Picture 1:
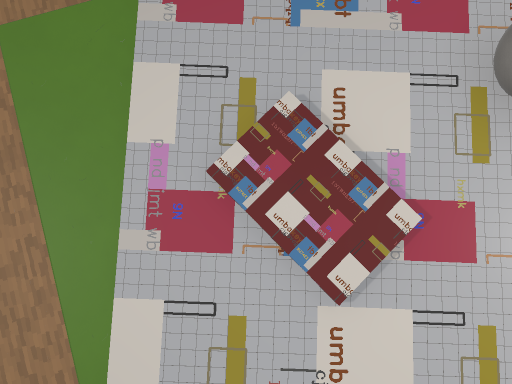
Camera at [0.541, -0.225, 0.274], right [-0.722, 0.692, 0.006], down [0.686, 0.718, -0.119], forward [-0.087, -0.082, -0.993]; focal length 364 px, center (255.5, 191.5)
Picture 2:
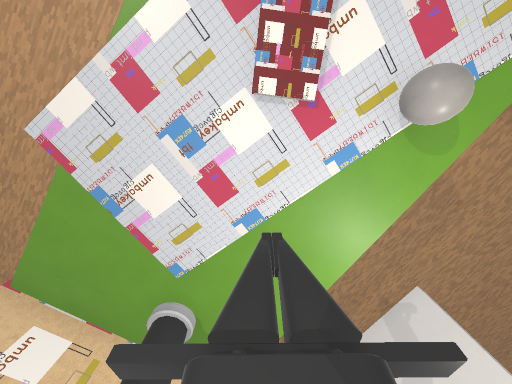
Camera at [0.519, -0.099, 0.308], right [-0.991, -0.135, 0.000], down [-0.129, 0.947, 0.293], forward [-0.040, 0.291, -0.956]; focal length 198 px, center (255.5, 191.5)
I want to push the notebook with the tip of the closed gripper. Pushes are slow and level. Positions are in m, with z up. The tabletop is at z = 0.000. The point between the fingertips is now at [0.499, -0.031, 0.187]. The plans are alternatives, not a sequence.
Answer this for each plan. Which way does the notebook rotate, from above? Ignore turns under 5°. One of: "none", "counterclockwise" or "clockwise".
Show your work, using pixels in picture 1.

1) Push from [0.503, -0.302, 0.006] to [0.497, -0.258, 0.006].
Center of mass: [312, 195]
Path: [220, 126] to [266, 162]
Looking along the push, its line passes 0.001 m right of the center of mass.
That leaves almost no lever to turn it.
Answer: none

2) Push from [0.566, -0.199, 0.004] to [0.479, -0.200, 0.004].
Center of mass: [312, 195]
Path: [254, 286] to [337, 201]
Looking along the push, its line passes 0.017 m right of the center of mass.
Pushing on the right turns it counterclockwise.
Answer: counterclockwise

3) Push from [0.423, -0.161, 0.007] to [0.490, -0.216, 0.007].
Center of mass: [312, 195]
Path: [429, 188] to [313, 196]
Looking along the push, its line passes 0.001 m left of the center of mass.
The fingertip meets that side 41° from head-on, so it slides along it, and the force ends up left of the center of mass.
That turns it clockwise.
Answer: clockwise

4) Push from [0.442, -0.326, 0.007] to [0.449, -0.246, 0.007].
Center of mass: [312, 195]
Path: [256, 51] to [323, 130]
Looking along the push, its line passes 0.038 m left of the center of mass.
Pushing on the left turns it clockwise.
Answer: clockwise

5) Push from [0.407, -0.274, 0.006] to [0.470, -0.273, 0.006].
Center of mass: [312, 195]
Path: [335, 69] to [278, 124]
Looking along the push, its line passes 0.055 m right of the center of mass.
Pushing on the right turns it counterclockwise.
Answer: counterclockwise

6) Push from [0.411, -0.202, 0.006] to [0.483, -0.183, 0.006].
Center of mass: [312, 195]
Path: [399, 139] to [350, 222]
Looking along the push, its line passes 0.034 m left of the center of mass.
Pushing on the left turns it clockwise.
Answer: clockwise

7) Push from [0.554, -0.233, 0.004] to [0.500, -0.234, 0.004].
Center of mass: [312, 195]
Path: [233, 240] to [285, 189]
Looking along the push, its line passes 0.017 m left of the center of mass.
Pushing on the left turns it clockwise.
Answer: clockwise

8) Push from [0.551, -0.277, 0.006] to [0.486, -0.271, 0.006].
Center of mass: [312, 195]
Path: [195, 194] to [264, 140]
Looking along the push, its line passes 0.054 m left of the center of mass.
Pushing on the left turns it clockwise.
Answer: clockwise
